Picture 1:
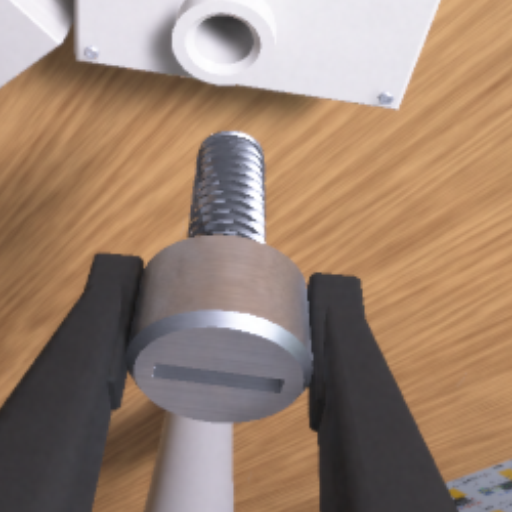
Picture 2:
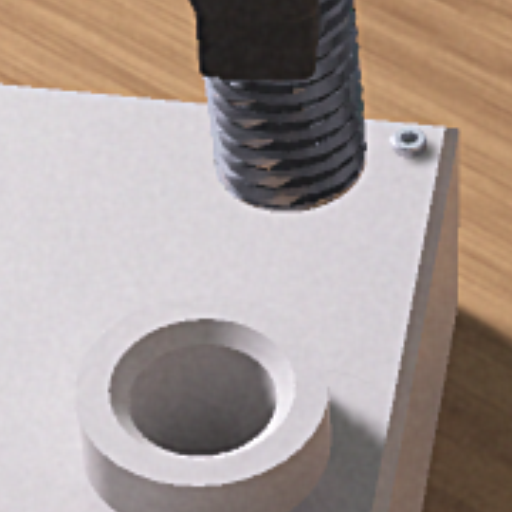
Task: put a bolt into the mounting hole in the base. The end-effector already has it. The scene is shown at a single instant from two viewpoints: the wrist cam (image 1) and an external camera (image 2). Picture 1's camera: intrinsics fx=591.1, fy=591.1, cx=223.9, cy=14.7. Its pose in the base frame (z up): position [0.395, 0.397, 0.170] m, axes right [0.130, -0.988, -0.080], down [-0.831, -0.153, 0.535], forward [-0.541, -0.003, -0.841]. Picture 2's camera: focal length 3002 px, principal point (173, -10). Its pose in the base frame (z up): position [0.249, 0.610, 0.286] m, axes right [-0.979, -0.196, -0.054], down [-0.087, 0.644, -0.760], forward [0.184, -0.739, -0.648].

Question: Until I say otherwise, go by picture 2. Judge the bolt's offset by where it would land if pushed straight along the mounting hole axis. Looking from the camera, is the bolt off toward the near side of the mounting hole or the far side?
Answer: Far side

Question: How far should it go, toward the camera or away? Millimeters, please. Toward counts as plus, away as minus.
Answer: +3 mm

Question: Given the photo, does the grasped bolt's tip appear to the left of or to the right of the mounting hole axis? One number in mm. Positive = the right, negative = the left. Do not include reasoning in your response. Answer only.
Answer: 11

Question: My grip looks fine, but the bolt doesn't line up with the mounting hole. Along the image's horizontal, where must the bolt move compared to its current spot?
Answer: To the left of it.
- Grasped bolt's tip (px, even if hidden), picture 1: (231, 154)
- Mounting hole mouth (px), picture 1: (222, 44)
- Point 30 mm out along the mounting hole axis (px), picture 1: (212, 121)
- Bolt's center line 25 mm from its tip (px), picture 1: (226, 243)
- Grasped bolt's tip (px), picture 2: (291, 164)
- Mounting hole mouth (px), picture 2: (201, 387)
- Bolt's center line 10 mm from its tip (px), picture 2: (284, 91)
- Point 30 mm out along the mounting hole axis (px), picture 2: (187, 189)
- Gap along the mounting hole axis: 30 mm
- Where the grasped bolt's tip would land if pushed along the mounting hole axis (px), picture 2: (299, 358)
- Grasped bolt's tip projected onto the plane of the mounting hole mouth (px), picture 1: (238, 76)

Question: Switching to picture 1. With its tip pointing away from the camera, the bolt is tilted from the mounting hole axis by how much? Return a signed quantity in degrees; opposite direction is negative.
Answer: 3

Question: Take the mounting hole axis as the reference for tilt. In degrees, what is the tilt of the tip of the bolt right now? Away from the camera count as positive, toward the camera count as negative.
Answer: +3°
